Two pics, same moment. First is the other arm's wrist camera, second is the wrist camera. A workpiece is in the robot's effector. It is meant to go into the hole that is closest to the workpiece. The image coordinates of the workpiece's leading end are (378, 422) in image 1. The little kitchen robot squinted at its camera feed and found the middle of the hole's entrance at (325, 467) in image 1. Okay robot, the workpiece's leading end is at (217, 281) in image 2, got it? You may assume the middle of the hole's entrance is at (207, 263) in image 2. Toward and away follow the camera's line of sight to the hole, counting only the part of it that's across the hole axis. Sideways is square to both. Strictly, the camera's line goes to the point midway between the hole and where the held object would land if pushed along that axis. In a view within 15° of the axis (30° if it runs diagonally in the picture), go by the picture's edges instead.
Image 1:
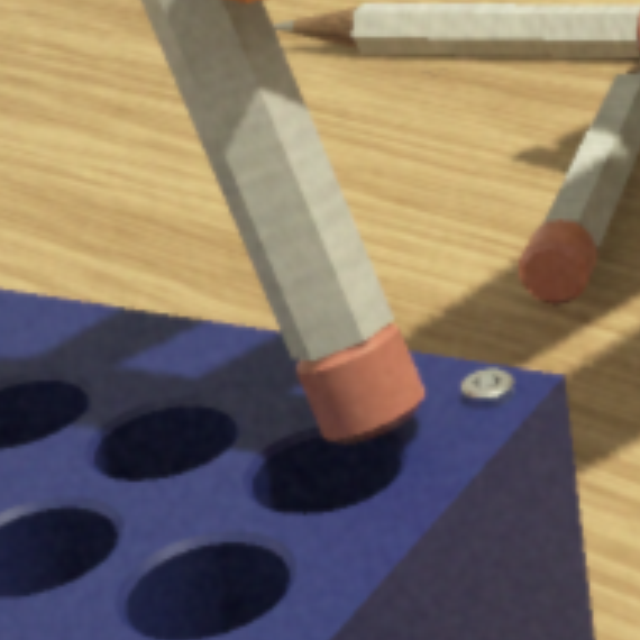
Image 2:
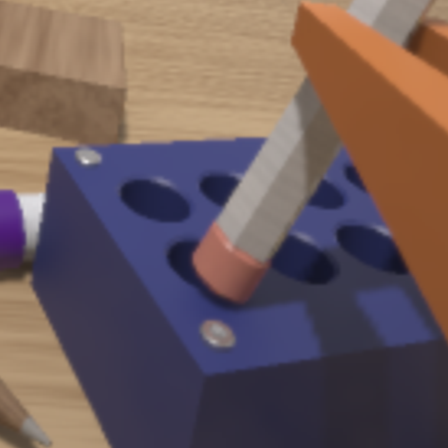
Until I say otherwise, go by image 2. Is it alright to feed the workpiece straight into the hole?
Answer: Not yet. Swing the workpiece's upper end 18 degrees left and 10 degrees towards the camera, pivoting on its leading end. Move the workpiece 2.1 mm left and 6.0 mm away from the camera. Then push it straight in.

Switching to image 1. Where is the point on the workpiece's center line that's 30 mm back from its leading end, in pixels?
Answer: (254, 126)

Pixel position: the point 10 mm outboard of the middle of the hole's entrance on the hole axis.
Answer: (308, 371)

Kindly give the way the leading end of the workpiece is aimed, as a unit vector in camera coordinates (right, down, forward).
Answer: [0.36, 0.92, 0.14]

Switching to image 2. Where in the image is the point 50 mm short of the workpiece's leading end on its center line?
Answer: (378, 25)

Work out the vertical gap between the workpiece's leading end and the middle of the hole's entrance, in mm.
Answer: 1.6 mm

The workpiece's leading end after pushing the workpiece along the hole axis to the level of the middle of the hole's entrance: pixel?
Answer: (215, 289)

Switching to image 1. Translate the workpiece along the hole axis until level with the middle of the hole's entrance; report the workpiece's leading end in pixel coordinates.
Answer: (380, 437)

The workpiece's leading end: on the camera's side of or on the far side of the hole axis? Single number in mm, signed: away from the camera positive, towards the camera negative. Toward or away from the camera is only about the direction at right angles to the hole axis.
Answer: +3.3

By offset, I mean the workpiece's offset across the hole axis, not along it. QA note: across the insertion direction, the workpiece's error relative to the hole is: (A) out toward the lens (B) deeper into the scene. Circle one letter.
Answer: B
